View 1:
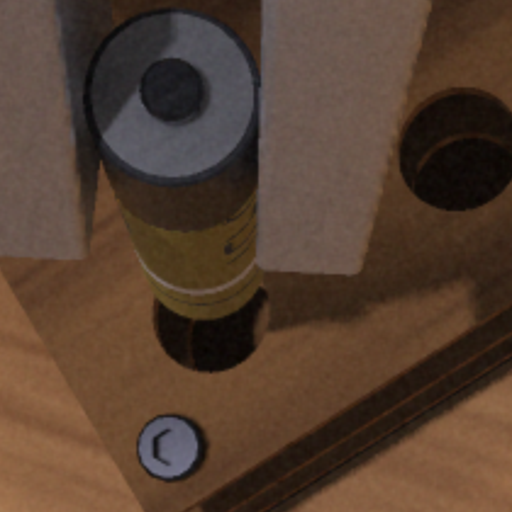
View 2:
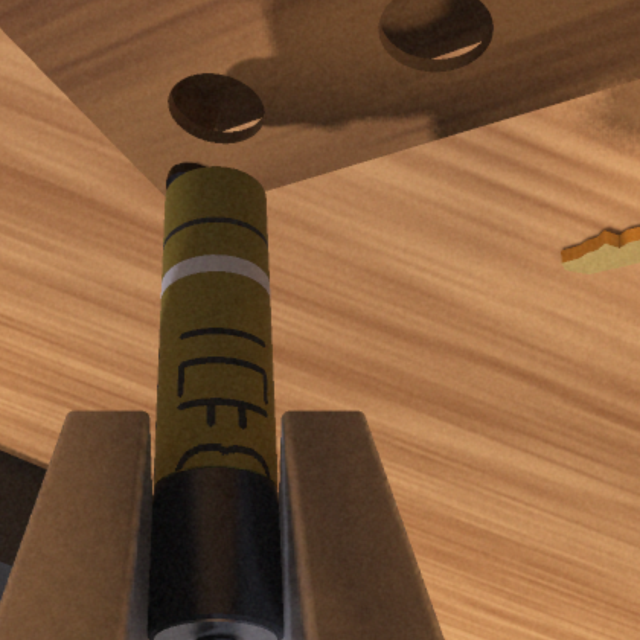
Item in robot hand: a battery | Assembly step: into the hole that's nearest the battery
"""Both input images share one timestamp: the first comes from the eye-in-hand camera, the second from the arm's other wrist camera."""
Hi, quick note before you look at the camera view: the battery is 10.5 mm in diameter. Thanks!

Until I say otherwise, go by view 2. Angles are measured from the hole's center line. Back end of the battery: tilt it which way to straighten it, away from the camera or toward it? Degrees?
Away from the camera, 2°

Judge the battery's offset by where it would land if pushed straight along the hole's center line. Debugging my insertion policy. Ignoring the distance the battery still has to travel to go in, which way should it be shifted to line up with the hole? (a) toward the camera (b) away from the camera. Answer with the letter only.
b

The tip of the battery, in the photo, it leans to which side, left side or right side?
left

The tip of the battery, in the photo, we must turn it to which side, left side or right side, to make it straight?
right

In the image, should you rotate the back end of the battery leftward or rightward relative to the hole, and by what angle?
Leftward, 10°

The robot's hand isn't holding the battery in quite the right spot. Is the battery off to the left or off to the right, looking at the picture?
It's off to the right.

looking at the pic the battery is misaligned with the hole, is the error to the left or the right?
to the right
